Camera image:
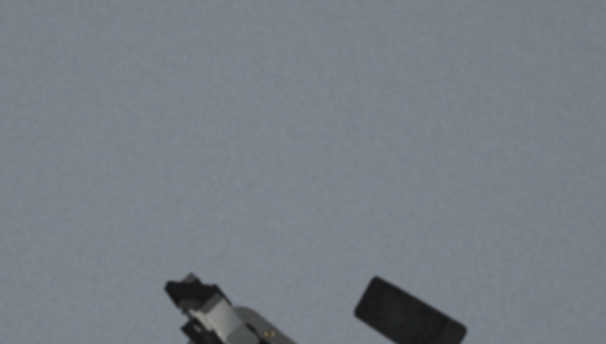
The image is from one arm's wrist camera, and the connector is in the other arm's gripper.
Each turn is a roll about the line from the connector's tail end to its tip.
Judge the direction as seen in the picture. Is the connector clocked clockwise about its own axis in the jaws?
Yes
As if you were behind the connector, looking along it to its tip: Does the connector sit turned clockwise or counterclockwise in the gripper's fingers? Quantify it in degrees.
Counterclockwise, 10 deg
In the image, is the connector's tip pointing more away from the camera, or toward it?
Toward
